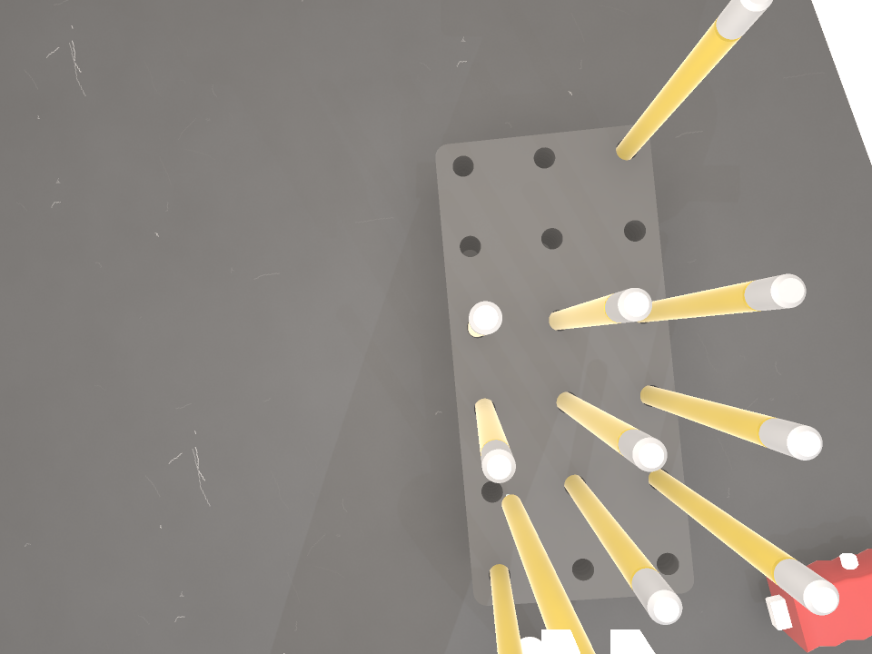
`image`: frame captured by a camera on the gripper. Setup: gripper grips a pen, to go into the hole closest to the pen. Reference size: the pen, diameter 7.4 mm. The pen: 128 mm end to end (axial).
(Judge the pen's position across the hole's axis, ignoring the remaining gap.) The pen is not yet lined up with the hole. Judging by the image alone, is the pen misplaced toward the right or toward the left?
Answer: Toward the right

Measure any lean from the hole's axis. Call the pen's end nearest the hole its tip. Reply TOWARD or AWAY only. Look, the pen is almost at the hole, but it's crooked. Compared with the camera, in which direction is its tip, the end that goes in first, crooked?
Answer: TOWARD

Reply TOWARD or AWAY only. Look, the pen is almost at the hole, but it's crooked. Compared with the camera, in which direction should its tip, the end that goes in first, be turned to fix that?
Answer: AWAY

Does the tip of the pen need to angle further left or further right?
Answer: Further right

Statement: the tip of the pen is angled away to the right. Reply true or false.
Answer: false

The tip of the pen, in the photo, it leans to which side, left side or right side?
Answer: left

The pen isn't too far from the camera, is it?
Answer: Yes, it is.

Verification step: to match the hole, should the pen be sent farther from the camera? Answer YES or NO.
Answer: NO

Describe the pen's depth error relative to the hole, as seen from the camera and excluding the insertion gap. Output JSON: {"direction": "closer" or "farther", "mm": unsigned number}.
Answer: {"direction": "farther", "mm": 2.3}
